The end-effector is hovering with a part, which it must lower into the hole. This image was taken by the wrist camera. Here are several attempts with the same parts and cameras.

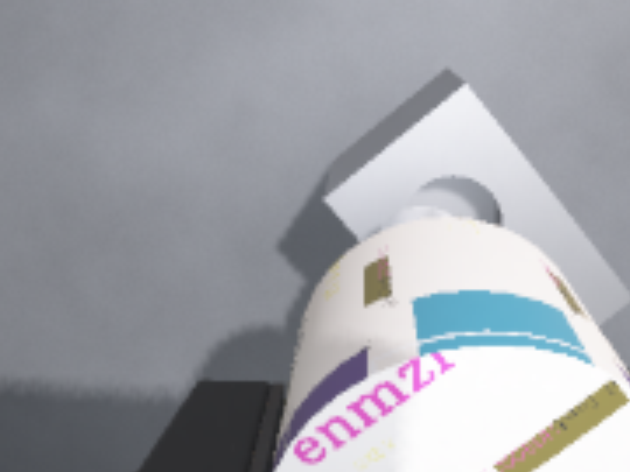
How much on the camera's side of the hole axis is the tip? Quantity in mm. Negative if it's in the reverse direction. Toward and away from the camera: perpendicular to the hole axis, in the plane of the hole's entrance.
-0.5

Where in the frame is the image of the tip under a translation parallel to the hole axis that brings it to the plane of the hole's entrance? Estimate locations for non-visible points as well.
(418,236)

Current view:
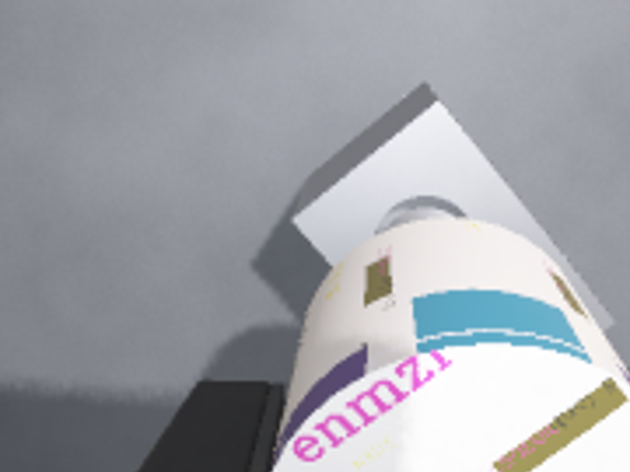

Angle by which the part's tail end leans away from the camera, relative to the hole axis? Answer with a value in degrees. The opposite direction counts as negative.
-0.1

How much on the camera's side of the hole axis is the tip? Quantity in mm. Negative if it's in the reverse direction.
-0.1

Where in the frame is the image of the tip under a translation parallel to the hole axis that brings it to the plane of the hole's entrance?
(424,247)

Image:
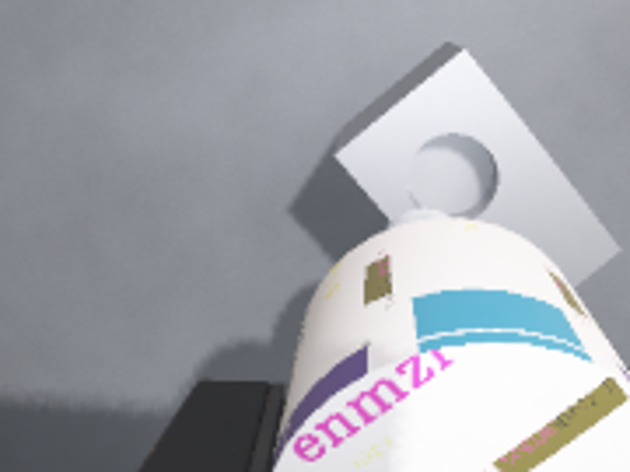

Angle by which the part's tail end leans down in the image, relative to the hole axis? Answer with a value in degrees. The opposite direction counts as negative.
-0.2

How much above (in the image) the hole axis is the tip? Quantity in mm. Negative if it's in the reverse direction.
-8.5

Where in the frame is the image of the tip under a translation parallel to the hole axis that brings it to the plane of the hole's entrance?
(416,218)

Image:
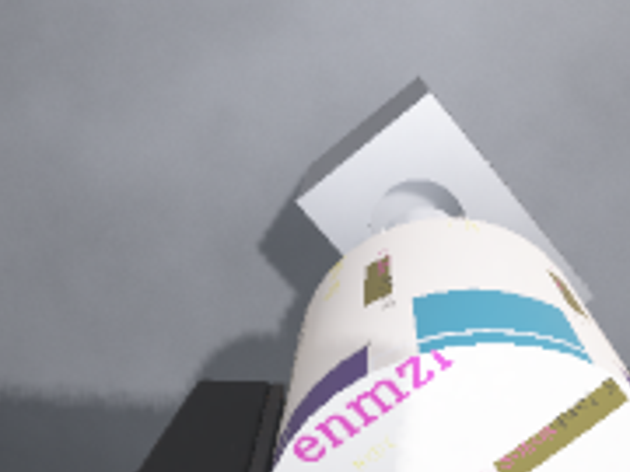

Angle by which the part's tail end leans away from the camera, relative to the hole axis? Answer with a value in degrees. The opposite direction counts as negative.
0.0

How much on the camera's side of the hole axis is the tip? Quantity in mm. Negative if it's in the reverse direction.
0.0

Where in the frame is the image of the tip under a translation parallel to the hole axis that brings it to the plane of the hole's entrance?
(417,226)
